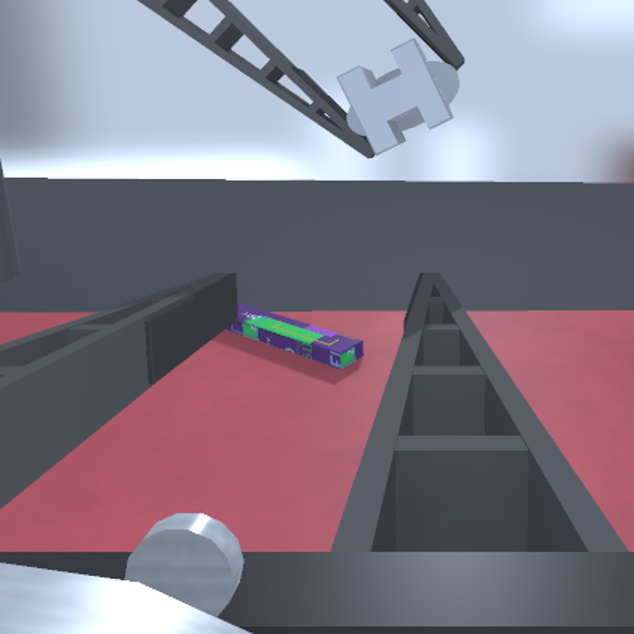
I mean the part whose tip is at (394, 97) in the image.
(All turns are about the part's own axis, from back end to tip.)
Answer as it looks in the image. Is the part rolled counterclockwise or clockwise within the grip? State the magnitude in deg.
clockwise, 20 degrees
